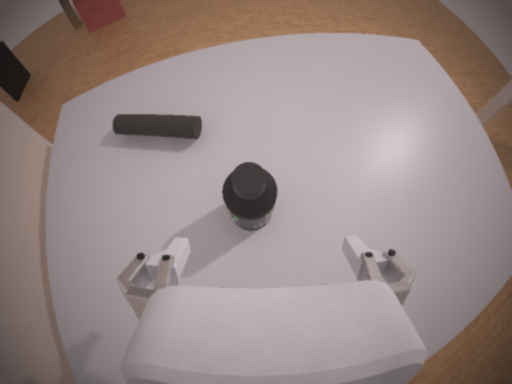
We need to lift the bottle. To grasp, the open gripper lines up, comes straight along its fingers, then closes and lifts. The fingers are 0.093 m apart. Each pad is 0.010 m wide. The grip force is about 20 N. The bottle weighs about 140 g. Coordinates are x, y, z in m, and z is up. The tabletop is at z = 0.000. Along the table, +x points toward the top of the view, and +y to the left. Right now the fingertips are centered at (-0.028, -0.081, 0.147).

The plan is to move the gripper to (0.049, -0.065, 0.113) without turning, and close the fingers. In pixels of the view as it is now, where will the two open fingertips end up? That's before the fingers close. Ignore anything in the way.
(190, 156) and (300, 155)

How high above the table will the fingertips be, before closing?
0.113 m

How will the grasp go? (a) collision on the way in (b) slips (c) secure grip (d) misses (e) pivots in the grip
d
